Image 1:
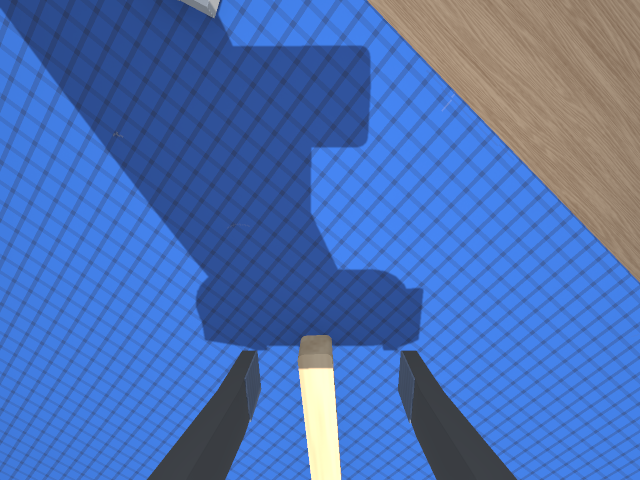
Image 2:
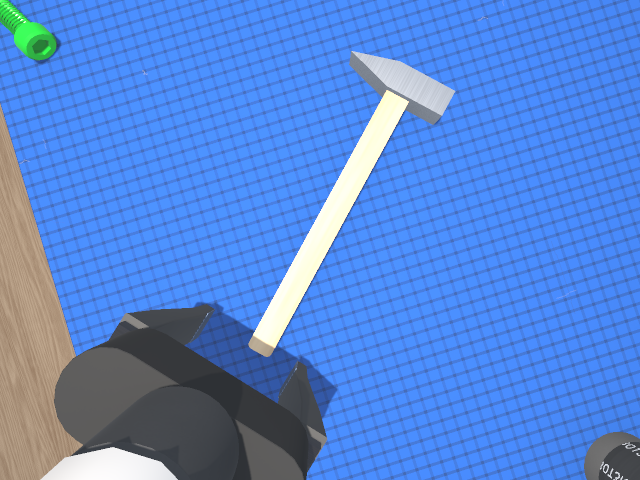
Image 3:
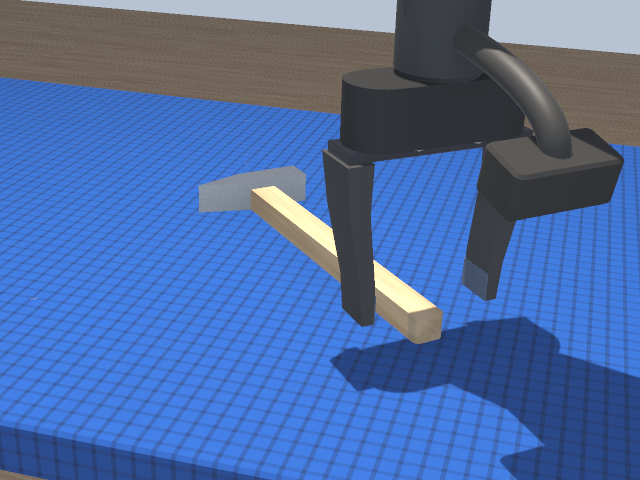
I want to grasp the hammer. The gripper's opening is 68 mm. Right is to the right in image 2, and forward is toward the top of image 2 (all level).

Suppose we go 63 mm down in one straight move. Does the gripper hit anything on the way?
Yes
